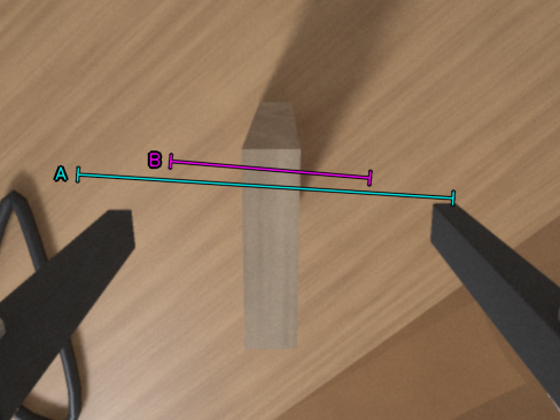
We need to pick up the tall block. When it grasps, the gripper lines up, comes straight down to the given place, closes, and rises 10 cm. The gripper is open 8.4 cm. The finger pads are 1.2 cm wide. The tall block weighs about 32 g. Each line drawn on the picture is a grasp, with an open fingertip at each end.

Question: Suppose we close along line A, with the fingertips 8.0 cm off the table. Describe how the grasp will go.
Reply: The fingers miss it, and close on air.
